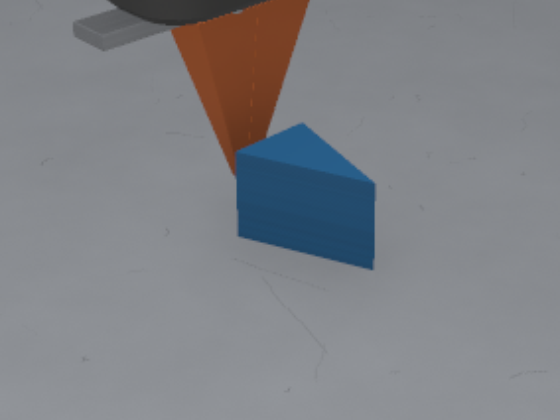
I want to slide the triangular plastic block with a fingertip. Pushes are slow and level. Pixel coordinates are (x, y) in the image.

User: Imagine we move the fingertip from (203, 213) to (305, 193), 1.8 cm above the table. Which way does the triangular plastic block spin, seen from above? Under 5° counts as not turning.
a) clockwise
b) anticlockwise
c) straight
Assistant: a
